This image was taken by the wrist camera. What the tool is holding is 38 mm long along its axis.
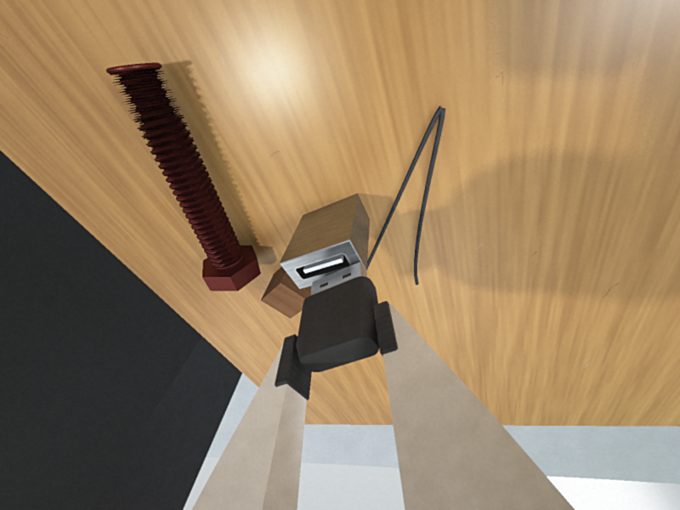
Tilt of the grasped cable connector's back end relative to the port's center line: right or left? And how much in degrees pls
right, 6 degrees

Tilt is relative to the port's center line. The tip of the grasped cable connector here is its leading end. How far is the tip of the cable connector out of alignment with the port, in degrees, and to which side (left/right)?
6 degrees, left

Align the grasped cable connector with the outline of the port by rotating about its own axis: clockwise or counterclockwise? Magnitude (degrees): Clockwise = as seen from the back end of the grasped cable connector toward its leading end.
clockwise, 2 degrees

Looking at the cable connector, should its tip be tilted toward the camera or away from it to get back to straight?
toward

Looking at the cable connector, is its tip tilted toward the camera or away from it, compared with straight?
away

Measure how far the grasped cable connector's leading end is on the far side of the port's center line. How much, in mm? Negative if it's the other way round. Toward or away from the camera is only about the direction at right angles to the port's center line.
0.4

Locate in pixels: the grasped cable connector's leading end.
(339, 276)

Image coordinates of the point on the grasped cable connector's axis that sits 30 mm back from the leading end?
(338, 334)

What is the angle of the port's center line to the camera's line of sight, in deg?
43 degrees

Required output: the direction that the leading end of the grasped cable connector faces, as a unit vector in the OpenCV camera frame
[0.00, -0.56, 0.83]

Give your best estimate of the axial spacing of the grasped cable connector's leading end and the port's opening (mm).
3.1 mm

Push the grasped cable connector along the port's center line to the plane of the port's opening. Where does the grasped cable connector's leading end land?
(339, 272)
